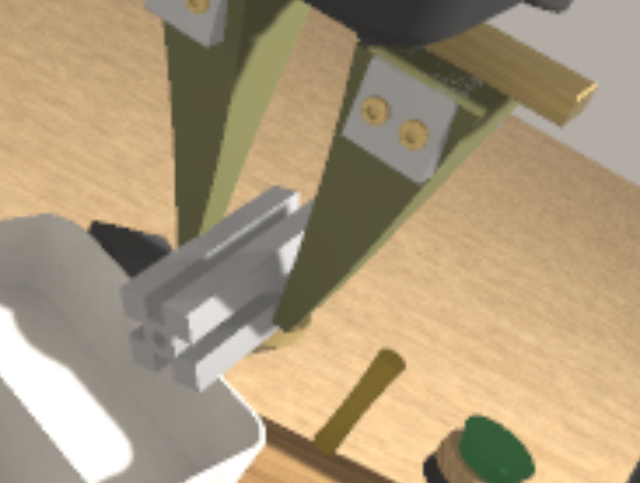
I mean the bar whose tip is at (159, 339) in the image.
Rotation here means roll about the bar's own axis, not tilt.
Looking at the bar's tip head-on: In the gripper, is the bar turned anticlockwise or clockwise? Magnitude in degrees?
22° anticlockwise
